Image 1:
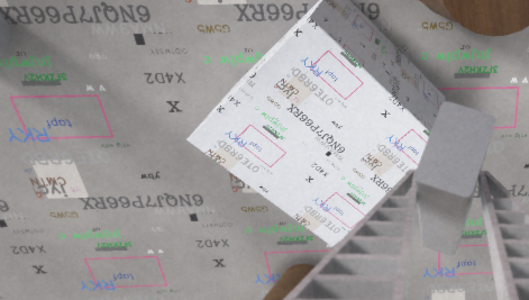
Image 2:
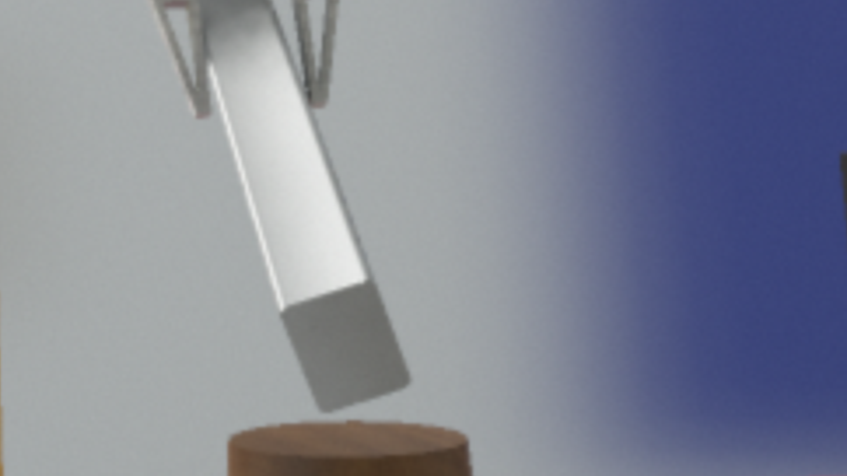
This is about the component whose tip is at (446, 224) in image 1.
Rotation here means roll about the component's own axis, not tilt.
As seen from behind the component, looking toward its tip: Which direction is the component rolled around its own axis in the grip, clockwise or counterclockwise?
clockwise
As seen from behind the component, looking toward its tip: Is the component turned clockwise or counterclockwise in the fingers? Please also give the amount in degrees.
clockwise, 18°
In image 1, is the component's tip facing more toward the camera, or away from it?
away
